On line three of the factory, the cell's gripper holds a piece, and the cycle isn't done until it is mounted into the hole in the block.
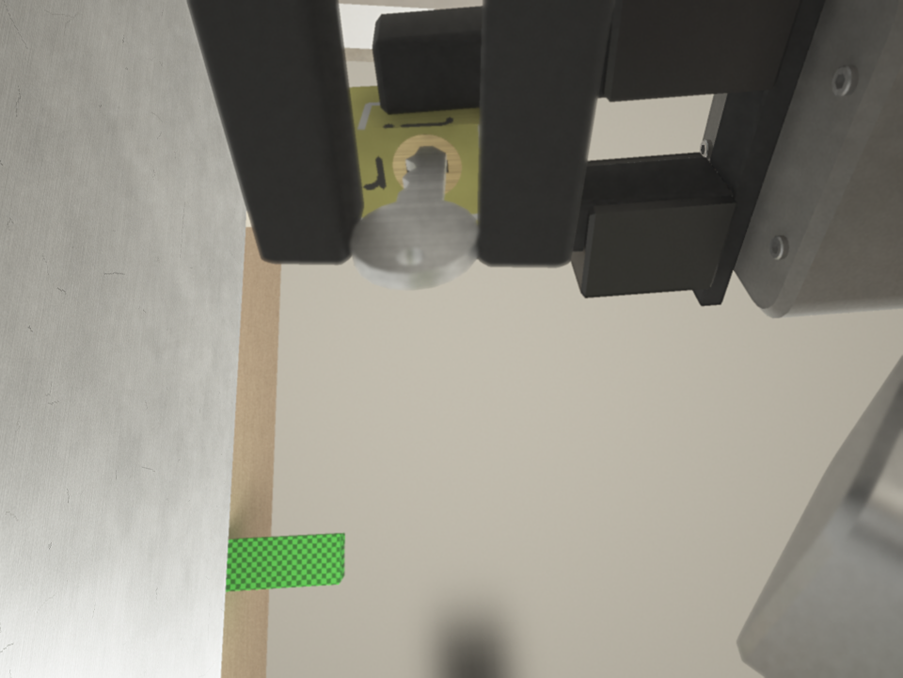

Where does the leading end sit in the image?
(426, 151)

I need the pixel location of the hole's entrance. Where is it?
(427, 167)

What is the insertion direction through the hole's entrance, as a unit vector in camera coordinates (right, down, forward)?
[0.03, -0.70, 0.71]

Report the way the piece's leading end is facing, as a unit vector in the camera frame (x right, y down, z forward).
[0.03, -0.70, 0.71]

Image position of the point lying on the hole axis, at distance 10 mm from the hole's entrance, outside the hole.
(423, 194)

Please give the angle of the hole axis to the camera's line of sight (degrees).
28.8

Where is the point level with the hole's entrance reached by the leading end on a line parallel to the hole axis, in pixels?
(428, 140)

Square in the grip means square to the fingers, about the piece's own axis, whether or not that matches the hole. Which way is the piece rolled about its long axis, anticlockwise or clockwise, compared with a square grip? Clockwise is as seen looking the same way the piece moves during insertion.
anticlockwise

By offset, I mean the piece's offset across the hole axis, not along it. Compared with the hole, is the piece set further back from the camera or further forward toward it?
Further forward

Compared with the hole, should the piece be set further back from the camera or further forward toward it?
Further back
